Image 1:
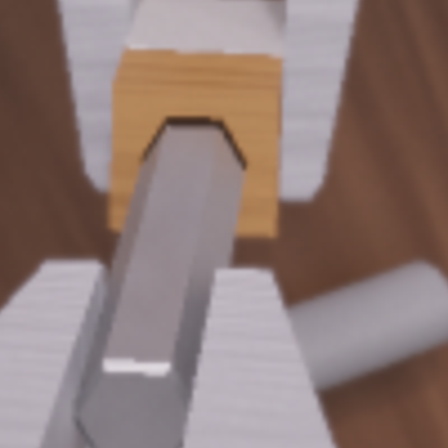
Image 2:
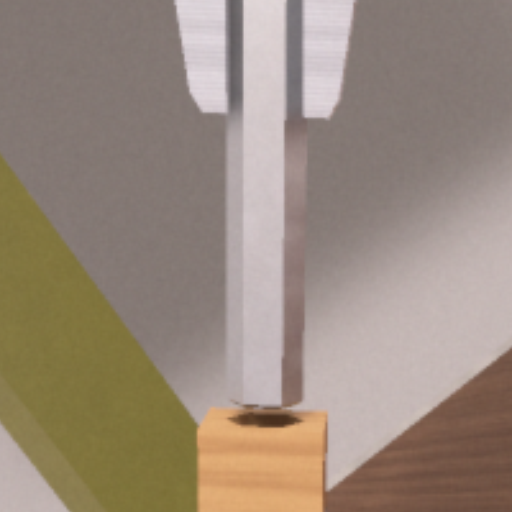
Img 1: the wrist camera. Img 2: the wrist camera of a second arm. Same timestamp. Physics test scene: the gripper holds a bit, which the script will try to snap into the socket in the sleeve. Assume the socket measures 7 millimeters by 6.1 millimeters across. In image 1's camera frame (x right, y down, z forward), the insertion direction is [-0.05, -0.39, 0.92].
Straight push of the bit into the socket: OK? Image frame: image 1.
Yes. It's lined up and straight, so push it straight in.

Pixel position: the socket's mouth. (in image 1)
(193, 162)

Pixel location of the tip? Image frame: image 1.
(193, 168)

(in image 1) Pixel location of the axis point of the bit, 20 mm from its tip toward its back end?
(167, 279)

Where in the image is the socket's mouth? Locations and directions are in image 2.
(265, 420)

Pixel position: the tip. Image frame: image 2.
(264, 403)

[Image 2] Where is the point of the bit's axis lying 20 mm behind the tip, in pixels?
(266, 167)

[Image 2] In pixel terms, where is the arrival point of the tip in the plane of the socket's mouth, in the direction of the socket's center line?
(264, 420)

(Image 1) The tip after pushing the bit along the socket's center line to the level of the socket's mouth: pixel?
(194, 161)
